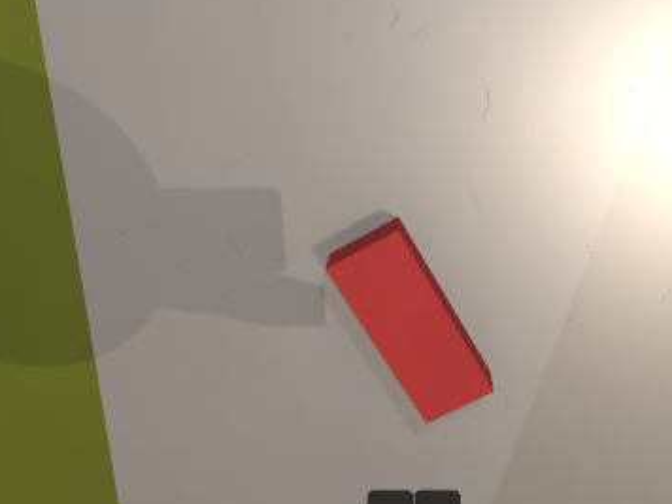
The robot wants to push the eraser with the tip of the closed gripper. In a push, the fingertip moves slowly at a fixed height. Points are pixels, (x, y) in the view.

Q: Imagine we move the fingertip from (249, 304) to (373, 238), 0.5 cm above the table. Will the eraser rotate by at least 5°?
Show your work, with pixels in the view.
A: In the view, it goes mostly right.
The center of mass is at (412, 323).
The push's line passes above the center of mass.
Pushing right, above the center of mass, turns it clockwise.
Answer: Yes.
